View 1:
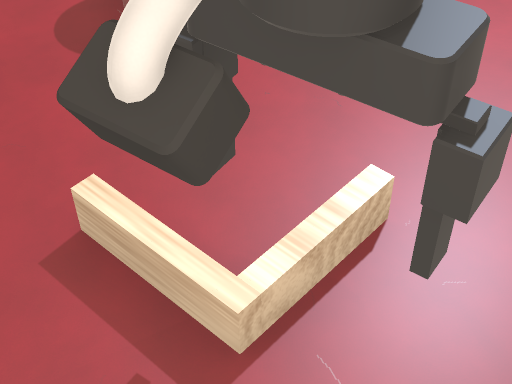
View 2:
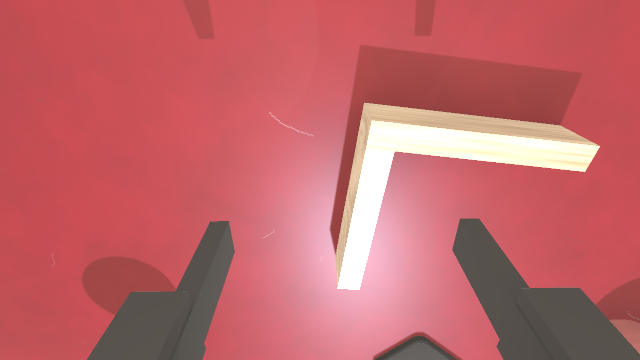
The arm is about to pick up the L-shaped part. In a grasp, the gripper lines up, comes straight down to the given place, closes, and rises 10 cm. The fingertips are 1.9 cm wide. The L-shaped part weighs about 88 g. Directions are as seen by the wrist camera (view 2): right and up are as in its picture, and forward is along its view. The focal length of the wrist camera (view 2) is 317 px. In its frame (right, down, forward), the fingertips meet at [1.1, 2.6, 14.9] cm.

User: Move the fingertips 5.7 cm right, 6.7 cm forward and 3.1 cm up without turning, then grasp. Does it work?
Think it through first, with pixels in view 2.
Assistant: Open fingertips: [343, 173] and [497, 171]
Their height above the table: 1.2 cm
Way in: clear.
The fingers overlap it by 2.2 cm from their tips.
Width at the pads: 1.7 cm
Once gripped, the pads press on it head-on.
Weight: about 88 g
Center of mass: [415, 174], 3.2 cm horizontally from the middle of where it's gripped
The pads can hold that.
Answer: Yes.
